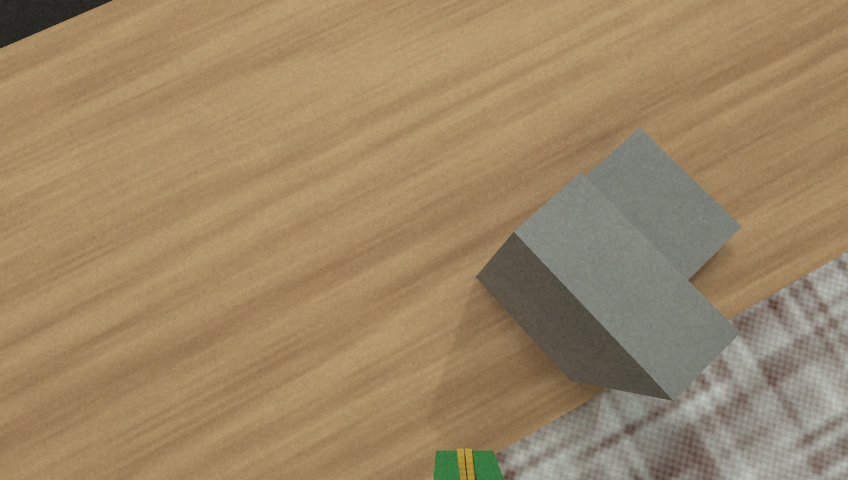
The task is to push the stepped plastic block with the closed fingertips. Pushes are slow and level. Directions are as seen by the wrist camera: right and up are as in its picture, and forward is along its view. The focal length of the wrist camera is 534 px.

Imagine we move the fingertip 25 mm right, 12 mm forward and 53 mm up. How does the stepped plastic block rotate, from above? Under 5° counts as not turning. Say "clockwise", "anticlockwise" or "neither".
clockwise

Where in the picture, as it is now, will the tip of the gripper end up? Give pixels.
(573, 202)

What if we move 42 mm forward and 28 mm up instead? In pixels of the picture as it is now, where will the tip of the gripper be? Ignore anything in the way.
(451, 301)

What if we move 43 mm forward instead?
(451, 400)

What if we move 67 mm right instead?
(797, 465)

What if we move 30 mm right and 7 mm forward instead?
(599, 451)

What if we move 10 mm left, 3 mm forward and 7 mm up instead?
(413, 426)

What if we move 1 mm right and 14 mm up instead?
(466, 394)

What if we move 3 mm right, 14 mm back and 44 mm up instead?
(484, 246)
